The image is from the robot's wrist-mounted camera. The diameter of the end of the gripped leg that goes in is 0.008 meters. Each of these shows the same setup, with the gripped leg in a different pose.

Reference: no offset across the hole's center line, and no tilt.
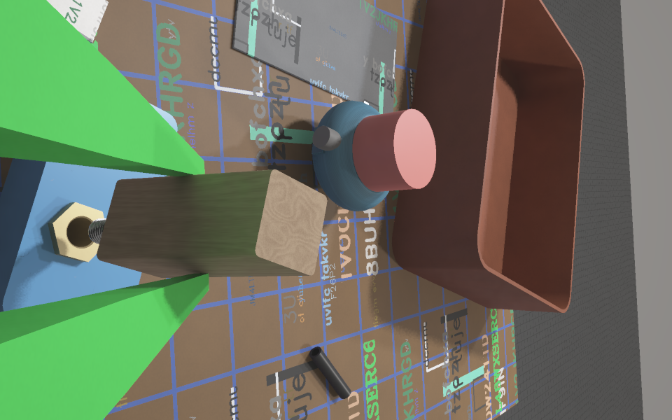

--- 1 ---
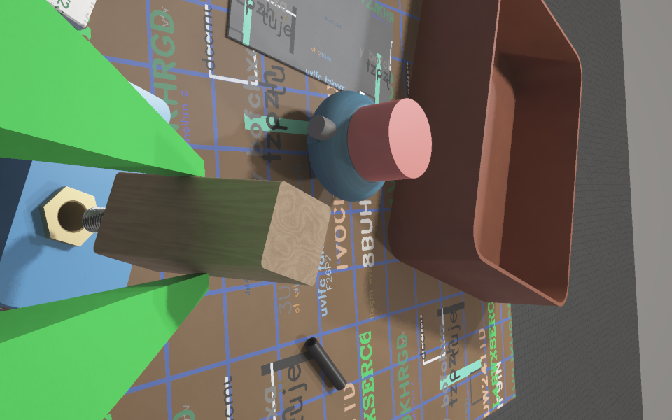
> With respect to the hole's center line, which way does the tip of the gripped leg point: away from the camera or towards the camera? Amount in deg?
towards, 2.4 degrees

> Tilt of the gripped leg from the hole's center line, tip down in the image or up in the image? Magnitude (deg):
up, 4.5 degrees
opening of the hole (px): [73, 216]

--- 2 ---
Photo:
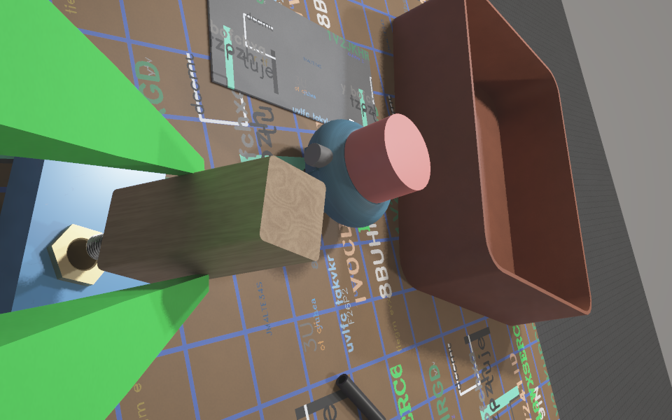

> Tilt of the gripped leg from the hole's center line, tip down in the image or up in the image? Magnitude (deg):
up, 6.2 degrees
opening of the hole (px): [83, 254]
